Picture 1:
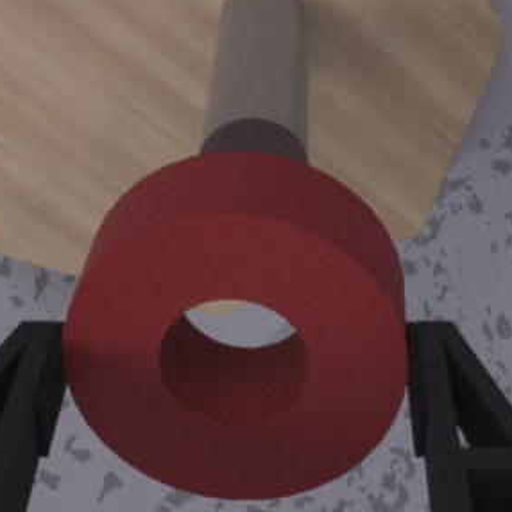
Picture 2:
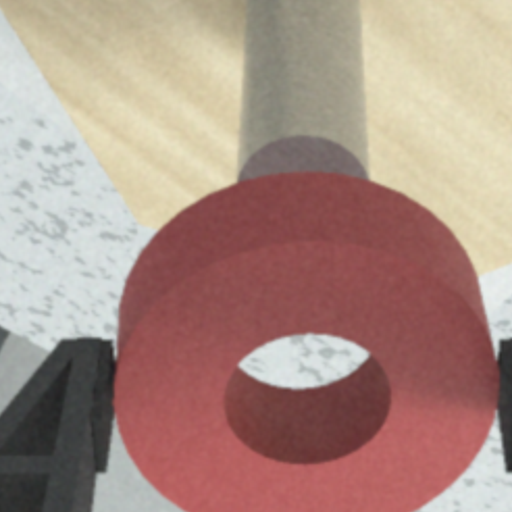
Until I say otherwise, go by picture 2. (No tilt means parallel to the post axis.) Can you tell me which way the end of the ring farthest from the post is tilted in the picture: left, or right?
Right

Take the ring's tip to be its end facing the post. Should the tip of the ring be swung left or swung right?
It should be swung right.
